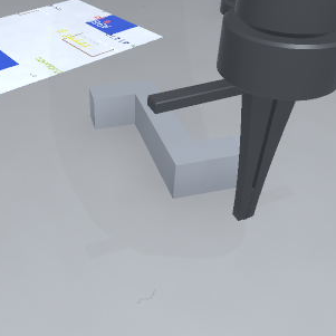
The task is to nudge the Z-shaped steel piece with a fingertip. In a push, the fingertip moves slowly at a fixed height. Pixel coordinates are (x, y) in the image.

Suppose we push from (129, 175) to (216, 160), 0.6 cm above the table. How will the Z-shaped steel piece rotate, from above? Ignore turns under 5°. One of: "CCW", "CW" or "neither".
CCW
